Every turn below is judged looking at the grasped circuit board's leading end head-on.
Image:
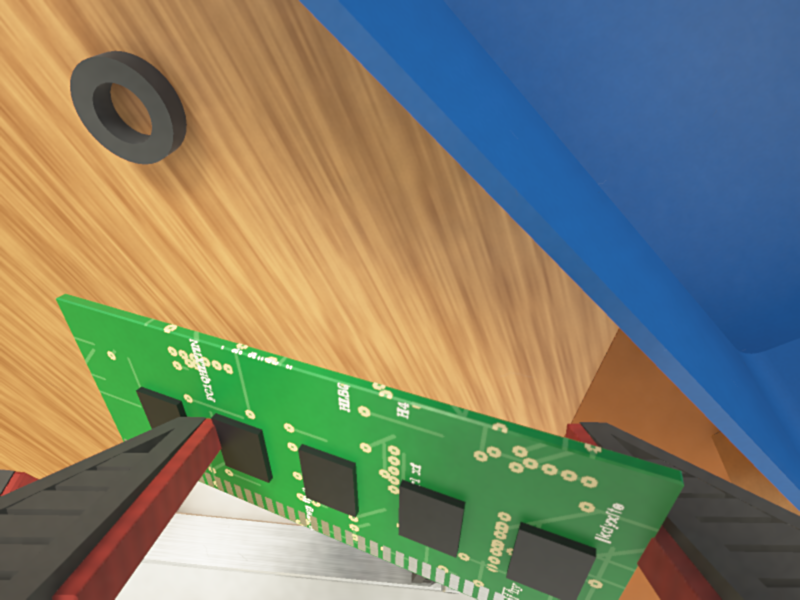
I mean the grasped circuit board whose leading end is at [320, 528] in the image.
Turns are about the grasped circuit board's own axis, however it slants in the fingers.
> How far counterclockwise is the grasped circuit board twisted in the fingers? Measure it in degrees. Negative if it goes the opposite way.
+22
